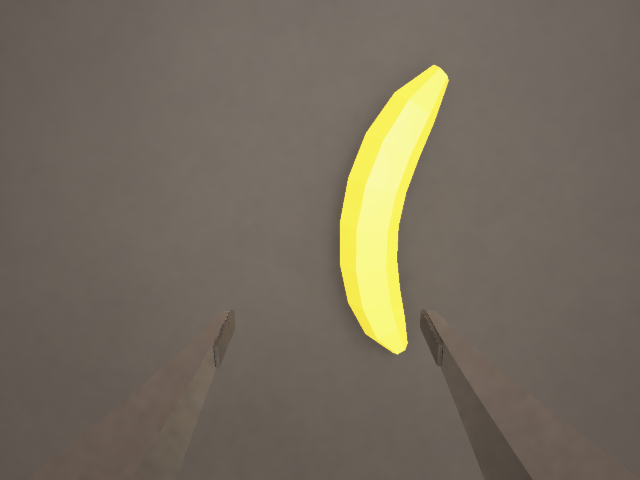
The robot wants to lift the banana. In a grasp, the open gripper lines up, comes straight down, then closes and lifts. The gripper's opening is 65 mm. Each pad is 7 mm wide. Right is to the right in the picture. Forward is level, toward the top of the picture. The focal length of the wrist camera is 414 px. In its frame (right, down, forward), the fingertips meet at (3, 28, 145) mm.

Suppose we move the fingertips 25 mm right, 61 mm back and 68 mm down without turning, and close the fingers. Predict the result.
The fingers miss it, and close on air.

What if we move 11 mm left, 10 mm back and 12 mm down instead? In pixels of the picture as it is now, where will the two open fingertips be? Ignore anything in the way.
(213, 327) and (381, 326)

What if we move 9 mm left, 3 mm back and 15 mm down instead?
(220, 306) and (387, 305)

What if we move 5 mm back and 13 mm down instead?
(243, 314) and (411, 313)
